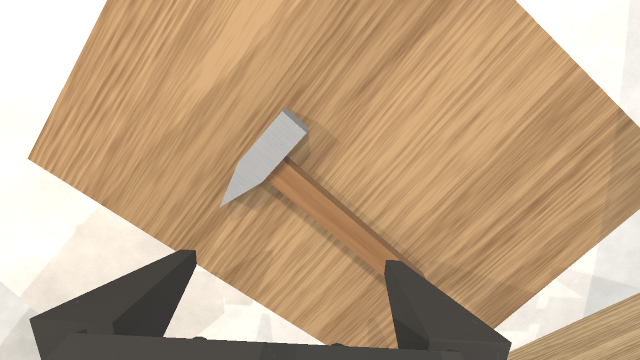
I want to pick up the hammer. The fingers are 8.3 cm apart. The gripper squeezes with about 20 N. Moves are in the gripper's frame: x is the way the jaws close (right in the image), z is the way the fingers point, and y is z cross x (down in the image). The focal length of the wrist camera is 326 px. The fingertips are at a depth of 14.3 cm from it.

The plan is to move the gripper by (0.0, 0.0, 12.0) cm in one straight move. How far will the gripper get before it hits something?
About 10.0 cm

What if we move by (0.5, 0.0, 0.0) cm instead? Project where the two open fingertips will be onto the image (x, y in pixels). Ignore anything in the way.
(207, 257) and (396, 267)

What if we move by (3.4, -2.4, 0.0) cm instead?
(274, 211) and (472, 221)

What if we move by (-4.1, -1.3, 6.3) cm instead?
(166, 178) and (302, 186)
